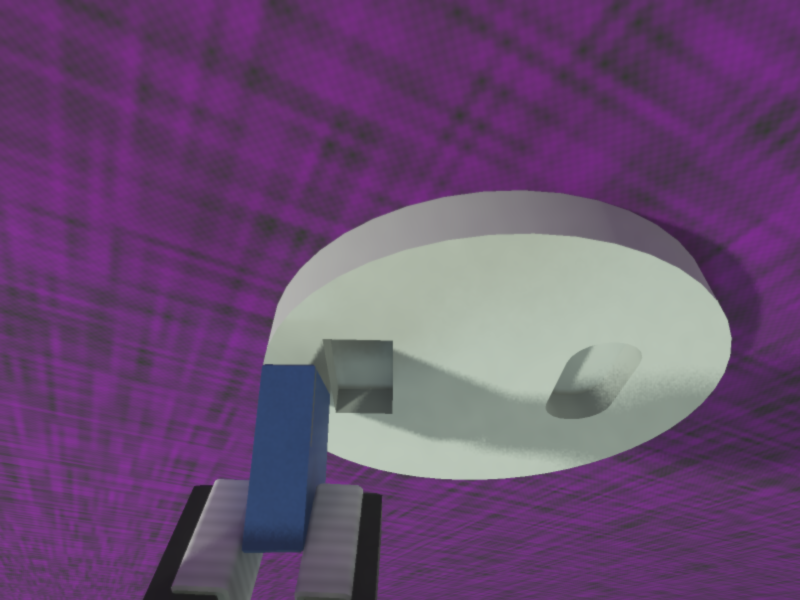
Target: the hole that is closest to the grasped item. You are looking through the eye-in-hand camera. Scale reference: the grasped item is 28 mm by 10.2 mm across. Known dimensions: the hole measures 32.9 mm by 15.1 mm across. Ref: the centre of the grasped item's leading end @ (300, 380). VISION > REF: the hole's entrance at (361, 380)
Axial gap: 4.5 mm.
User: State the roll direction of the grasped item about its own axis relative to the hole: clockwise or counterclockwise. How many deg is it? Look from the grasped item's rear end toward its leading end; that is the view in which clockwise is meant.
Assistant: clockwise, 1°

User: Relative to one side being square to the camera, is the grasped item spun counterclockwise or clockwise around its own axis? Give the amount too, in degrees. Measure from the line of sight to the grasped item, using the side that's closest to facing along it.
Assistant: counterclockwise, 10°

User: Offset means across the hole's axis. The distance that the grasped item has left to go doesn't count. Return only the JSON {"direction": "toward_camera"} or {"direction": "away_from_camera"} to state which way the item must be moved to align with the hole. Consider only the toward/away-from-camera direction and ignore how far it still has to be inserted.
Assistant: {"direction": "away_from_camera"}

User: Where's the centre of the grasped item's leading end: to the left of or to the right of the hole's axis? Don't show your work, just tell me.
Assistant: left

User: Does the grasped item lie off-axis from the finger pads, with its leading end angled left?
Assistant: yes

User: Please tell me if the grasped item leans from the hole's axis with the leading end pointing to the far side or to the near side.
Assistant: near side

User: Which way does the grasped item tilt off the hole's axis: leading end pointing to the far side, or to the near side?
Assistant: near side
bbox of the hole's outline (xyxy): [322, 339, 393, 413]
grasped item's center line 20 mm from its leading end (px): (293, 476)
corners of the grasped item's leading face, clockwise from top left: (262, 363), (314, 363), (330, 393), (289, 393)
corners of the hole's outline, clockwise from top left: (322, 339), (393, 340), (392, 413), (335, 412)
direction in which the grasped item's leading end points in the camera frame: [0.00, -0.92, 0.39]
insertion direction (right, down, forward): [0.01, -0.76, 0.66]
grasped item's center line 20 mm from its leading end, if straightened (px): (284, 469)
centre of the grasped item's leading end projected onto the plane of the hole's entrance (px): (303, 363)
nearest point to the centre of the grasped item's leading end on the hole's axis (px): (360, 397)
